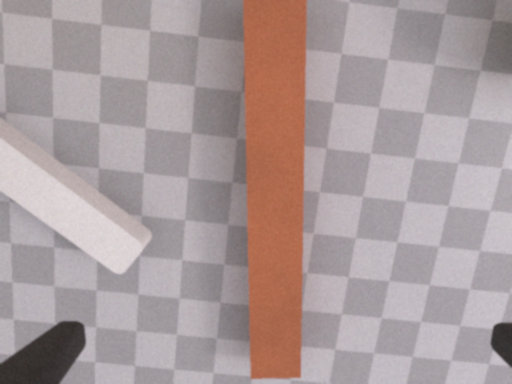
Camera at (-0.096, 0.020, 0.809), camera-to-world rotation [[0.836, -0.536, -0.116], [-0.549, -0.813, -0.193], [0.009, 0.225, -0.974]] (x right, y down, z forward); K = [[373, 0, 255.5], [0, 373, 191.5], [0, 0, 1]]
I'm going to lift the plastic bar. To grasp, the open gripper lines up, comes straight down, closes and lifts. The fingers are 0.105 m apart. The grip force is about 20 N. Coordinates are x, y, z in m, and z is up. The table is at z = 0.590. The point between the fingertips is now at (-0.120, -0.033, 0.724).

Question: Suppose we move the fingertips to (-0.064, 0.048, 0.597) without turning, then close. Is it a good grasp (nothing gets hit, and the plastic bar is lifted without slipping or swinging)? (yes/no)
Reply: yes

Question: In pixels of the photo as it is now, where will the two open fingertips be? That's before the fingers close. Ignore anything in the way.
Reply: (175, 25) and (373, 27)

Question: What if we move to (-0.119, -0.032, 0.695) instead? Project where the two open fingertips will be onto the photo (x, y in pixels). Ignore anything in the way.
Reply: (121, 278) and (438, 280)

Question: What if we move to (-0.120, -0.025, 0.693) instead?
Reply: (110, 261) and (424, 262)

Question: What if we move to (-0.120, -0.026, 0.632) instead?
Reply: (156, 211) and (369, 213)

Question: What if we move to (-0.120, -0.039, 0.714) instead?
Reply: (111, 327) and (478, 328)
